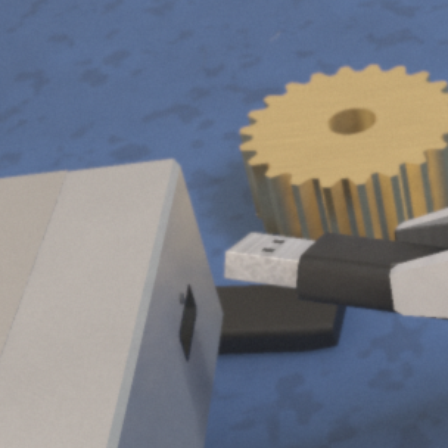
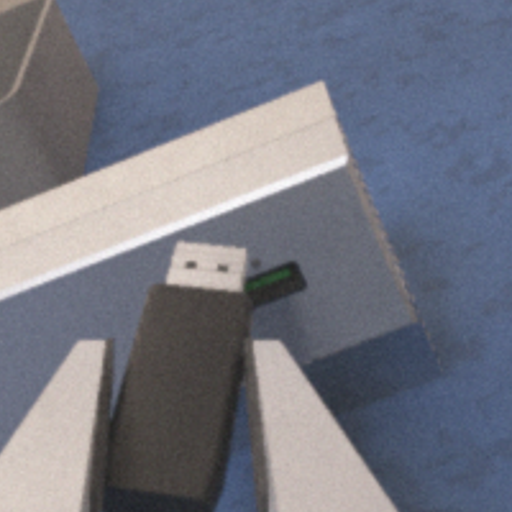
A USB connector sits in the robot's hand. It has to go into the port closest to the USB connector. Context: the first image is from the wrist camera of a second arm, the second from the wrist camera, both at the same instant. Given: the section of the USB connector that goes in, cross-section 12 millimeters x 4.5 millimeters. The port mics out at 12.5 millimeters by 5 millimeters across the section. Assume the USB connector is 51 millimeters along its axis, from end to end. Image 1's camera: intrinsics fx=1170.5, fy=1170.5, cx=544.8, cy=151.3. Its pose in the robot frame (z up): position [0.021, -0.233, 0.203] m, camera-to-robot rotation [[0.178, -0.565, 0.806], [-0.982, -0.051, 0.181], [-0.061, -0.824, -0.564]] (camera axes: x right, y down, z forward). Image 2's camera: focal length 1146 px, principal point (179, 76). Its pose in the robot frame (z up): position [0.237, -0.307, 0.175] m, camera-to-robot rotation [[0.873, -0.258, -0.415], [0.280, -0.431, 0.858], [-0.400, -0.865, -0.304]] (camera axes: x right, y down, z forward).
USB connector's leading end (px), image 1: (237, 254)
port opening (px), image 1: (188, 322)
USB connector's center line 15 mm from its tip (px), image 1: (329, 267)
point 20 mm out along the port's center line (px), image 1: (306, 306)
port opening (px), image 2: (266, 287)
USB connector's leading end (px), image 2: (212, 254)
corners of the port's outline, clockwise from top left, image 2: (230, 288), (293, 263), (303, 286), (240, 310)
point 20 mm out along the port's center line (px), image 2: (275, 347)
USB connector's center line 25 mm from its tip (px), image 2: (187, 362)
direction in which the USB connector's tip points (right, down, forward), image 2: [0.17, -0.52, 0.83]
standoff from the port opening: 0.0120 m
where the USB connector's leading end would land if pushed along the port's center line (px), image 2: (210, 222)
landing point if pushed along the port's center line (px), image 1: (161, 264)
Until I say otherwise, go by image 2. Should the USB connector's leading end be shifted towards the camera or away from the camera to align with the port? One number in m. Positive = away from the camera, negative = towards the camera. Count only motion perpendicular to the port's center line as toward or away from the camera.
+0.0142
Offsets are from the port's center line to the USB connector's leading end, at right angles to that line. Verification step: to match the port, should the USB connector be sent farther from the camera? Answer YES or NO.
YES
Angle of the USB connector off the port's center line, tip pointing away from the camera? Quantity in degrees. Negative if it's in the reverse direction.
-12
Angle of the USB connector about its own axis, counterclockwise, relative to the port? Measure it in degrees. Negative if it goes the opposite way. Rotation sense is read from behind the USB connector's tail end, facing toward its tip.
-24
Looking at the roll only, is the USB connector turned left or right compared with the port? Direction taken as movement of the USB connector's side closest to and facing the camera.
right
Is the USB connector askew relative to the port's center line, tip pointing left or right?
right
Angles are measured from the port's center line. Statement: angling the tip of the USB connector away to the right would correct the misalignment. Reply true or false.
false
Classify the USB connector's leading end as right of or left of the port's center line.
left
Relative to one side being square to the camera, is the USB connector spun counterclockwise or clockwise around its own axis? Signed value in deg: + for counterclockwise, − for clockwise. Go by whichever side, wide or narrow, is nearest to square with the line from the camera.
+10
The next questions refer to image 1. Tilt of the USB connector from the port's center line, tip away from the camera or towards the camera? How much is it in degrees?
7° away
